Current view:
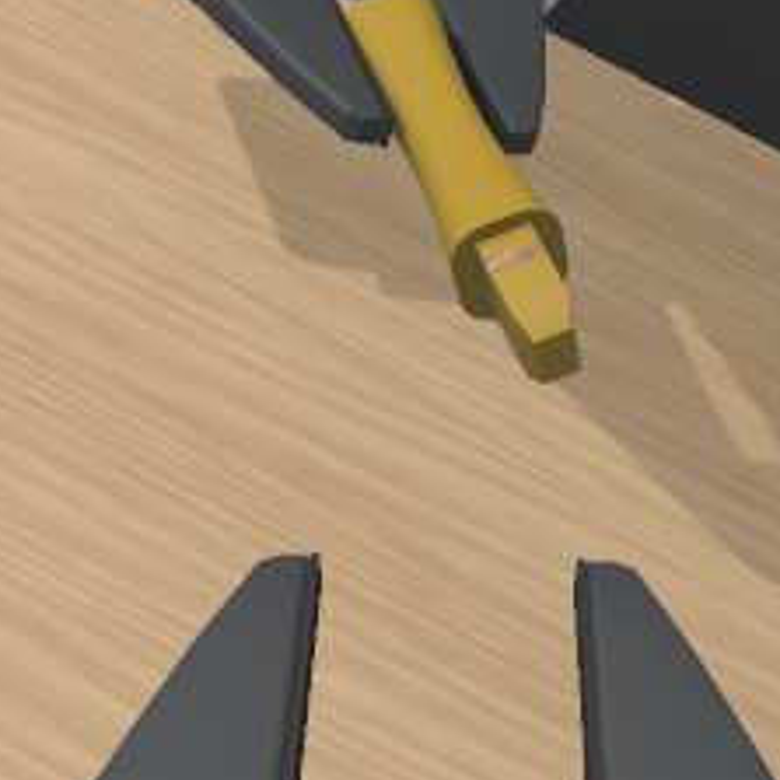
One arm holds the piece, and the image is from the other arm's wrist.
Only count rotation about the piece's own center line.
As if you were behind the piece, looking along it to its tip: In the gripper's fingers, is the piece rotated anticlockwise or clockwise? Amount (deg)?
clockwise, 29°
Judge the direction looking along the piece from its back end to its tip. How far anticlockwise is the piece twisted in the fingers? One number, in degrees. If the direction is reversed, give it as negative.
-29
